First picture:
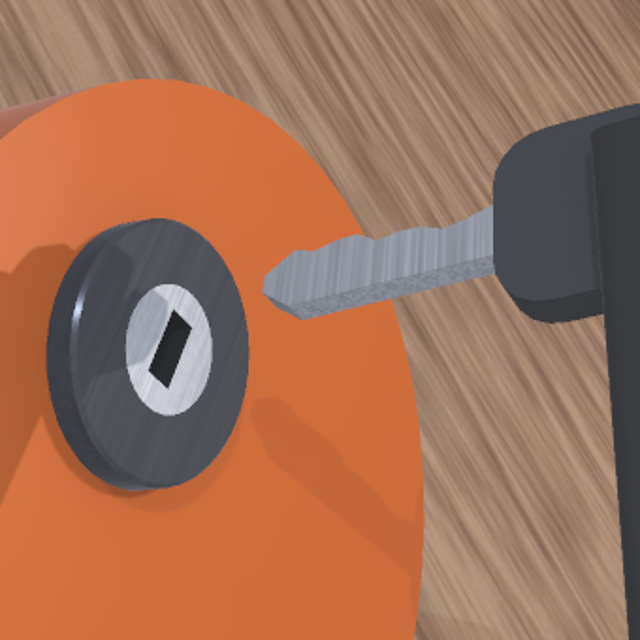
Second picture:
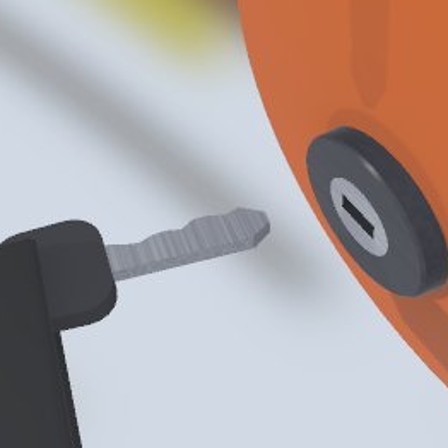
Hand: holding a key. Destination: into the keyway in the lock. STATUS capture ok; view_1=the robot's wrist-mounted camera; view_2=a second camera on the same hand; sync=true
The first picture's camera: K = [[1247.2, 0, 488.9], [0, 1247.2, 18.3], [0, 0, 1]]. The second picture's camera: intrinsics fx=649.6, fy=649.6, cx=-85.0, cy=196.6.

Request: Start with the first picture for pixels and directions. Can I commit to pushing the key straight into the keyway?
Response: No. Tilt the key's rear end 6° down in the image and 8° toward the camera, pivoting on its tip. Roll it 4° clockwise, as seen from its rear end. Move the key 0.41 cm down in the image and 0.29 cm toward the camera. Then slide it straight in.
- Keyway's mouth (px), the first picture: [170, 348]
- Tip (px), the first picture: [270, 291]
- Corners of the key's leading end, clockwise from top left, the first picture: [264, 275], [278, 290], [276, 307], [262, 292]
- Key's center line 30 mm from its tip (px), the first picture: [566, 217]
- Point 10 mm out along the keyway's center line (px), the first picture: [254, 338]
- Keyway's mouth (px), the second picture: [357, 216]
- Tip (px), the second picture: [267, 221]
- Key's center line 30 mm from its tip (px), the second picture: [70, 271]
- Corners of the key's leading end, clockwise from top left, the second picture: [264, 211], [269, 220], [270, 232], [265, 223]
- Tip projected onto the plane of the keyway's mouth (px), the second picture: [335, 193]
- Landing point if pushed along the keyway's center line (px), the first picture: [187, 303]
